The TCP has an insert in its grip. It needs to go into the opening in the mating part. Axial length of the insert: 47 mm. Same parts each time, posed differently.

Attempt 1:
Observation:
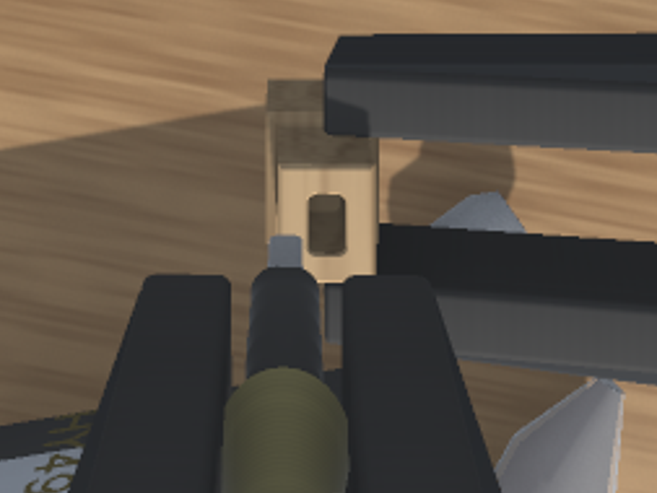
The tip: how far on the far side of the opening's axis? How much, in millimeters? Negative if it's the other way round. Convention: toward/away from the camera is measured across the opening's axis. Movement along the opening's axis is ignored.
-0.4
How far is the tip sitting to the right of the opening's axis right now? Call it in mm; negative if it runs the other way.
-4.2
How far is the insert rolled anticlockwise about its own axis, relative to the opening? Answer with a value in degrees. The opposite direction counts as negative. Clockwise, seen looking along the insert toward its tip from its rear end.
0.0
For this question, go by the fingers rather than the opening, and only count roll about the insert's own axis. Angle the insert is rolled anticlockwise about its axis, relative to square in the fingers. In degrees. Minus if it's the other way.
0.0
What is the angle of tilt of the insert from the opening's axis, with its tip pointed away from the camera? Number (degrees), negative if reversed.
-1.6
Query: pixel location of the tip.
(285, 262)
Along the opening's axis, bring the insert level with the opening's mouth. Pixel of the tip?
(285, 222)
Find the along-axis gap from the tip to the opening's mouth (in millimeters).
9.4 mm

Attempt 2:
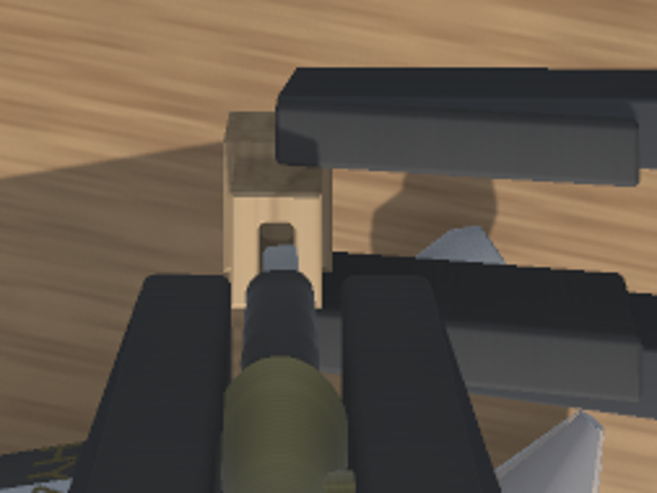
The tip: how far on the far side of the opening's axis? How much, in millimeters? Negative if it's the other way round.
-3.7
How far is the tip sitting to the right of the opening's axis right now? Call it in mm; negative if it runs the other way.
0.7
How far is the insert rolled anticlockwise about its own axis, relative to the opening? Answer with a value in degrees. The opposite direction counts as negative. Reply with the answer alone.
4.6
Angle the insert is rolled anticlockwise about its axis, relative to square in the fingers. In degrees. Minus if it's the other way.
4.4
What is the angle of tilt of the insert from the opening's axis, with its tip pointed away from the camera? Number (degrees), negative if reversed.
0.2
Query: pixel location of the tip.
(282, 273)
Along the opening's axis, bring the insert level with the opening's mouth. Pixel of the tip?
(283, 216)
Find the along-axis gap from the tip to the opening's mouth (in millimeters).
14.5 mm

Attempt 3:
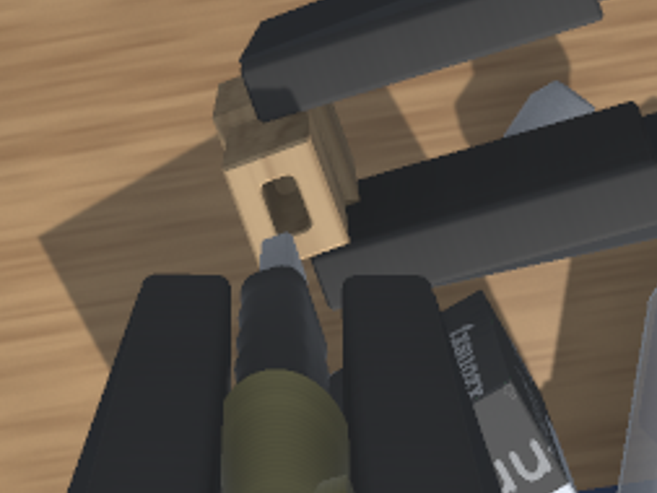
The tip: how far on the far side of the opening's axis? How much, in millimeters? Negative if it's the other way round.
-0.3
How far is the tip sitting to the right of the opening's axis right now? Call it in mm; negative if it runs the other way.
-0.1
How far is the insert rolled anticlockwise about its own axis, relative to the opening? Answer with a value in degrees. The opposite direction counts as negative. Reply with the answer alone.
-2.4
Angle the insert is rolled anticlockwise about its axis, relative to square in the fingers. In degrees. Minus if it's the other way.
17.8
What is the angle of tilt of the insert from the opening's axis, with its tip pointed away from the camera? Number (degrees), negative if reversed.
-0.2
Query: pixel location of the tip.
(283, 261)
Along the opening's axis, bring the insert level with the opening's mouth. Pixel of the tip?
(284, 204)
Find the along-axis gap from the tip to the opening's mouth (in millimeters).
13.0 mm

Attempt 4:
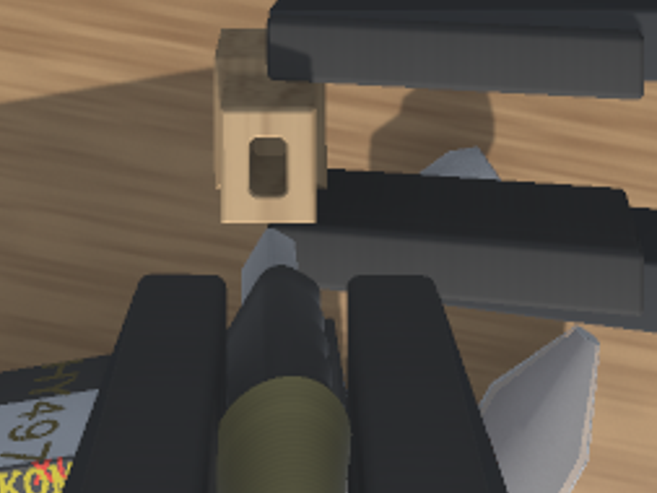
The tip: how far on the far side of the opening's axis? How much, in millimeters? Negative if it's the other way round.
4.4
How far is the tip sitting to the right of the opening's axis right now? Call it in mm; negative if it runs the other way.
0.4
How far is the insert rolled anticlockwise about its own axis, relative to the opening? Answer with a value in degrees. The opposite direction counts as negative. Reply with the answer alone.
-30.9
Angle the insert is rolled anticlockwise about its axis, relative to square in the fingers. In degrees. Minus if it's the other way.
-30.9
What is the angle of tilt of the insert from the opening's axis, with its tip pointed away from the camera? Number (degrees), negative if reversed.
-1.7
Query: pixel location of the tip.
(268, 256)
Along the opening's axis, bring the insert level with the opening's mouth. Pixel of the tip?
(270, 208)
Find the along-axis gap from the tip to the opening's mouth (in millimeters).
10.8 mm

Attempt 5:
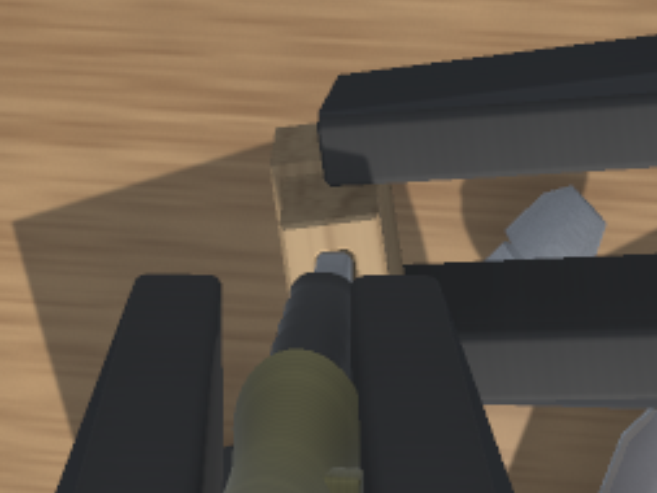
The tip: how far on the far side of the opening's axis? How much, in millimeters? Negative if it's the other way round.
-2.1
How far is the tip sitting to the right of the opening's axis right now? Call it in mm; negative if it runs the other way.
-0.3
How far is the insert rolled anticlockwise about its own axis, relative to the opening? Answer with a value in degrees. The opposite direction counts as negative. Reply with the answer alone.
-8.0
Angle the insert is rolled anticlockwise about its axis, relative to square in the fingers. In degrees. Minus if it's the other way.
-0.3
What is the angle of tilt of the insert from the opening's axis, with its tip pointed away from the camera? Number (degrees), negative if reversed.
3.9
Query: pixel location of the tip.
(334, 281)
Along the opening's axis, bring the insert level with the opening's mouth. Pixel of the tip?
(334, 261)
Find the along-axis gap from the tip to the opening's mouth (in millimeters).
4.4 mm

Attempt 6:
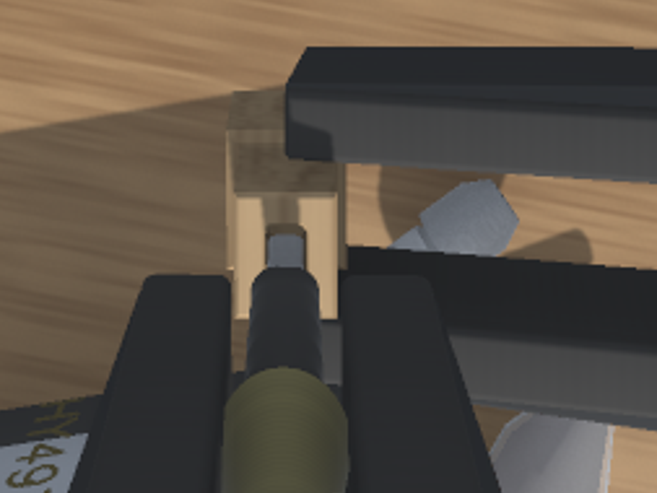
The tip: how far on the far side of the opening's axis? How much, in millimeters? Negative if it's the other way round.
0.0
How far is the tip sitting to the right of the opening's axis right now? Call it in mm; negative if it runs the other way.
0.0
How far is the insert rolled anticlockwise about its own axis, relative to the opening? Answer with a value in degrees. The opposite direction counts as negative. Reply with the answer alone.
0.0
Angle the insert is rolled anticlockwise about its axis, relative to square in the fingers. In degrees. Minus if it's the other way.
0.0
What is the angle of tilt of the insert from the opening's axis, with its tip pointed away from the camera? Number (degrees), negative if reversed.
0.0
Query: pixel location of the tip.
(285, 262)
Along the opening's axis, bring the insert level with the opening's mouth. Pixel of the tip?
(286, 257)
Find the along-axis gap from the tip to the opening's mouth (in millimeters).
1.1 mm

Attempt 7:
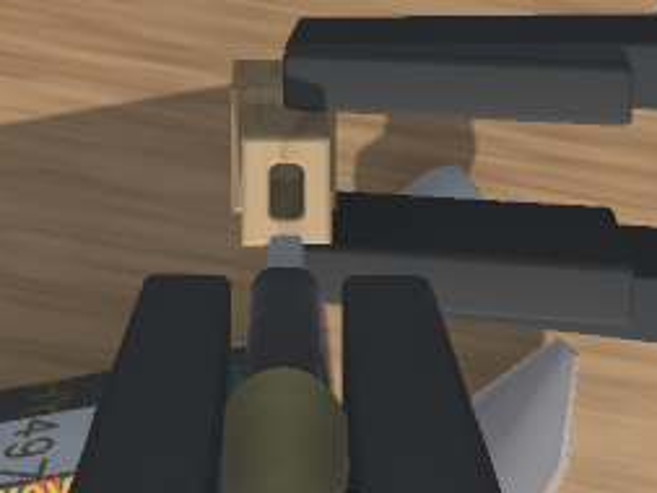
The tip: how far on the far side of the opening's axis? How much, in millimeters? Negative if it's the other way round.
-1.1
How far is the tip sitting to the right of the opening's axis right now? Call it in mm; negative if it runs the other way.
-0.4
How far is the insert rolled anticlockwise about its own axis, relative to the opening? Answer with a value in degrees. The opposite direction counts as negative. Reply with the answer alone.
0.0
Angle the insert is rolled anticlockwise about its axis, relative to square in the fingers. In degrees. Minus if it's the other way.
0.0
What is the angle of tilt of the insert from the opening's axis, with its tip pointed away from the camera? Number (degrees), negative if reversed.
-0.6
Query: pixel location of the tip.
(285, 262)
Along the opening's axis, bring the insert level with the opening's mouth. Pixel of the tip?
(282, 182)
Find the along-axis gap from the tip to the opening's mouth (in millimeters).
19.8 mm

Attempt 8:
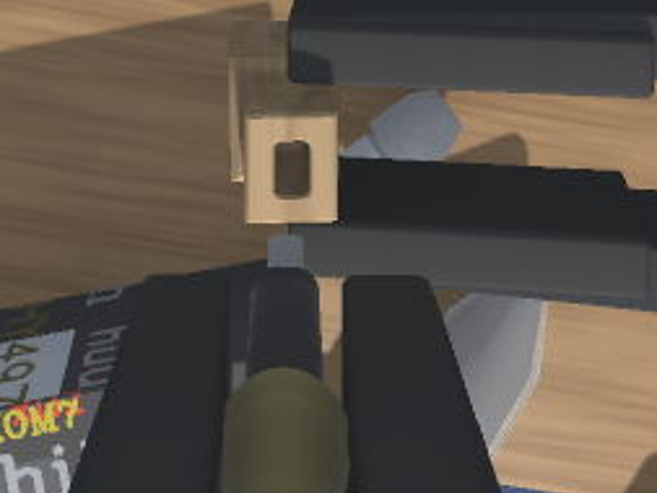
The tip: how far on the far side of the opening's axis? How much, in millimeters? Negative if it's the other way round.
2.3
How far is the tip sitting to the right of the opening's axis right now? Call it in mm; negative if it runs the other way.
-1.8
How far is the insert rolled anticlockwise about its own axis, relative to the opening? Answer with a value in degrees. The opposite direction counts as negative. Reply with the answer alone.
0.0
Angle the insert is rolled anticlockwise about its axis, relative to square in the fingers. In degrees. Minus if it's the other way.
0.0
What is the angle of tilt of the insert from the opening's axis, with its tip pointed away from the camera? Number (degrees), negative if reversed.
4.5
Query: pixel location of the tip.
(285, 262)
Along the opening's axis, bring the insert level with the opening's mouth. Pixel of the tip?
(278, 192)
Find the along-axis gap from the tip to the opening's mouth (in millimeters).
14.0 mm
